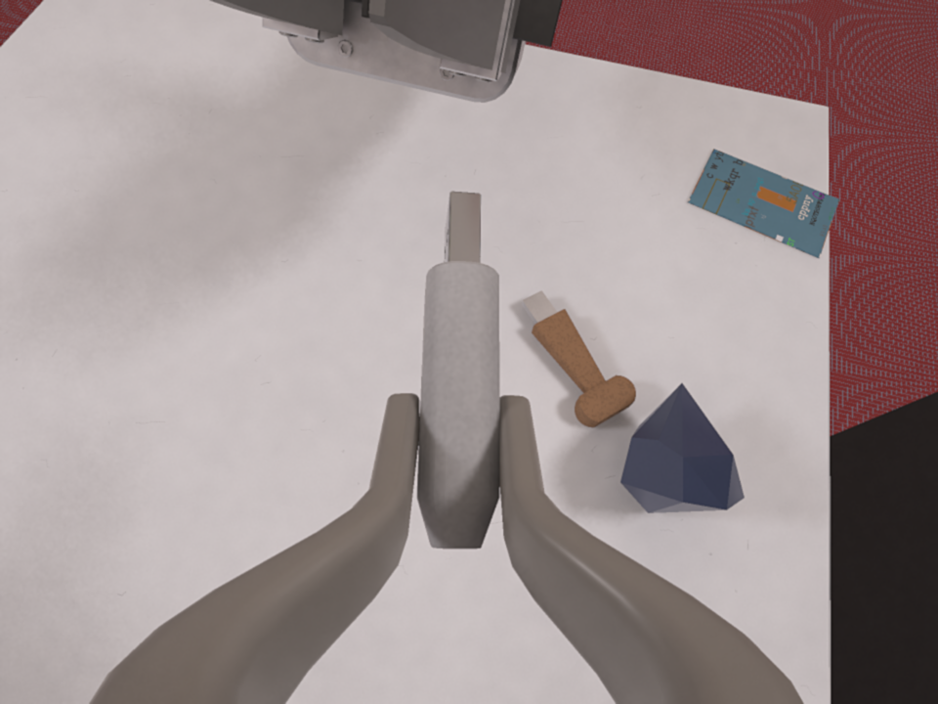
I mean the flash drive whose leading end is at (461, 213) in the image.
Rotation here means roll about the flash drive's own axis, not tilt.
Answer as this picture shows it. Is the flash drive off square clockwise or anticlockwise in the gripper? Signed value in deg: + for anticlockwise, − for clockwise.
-5
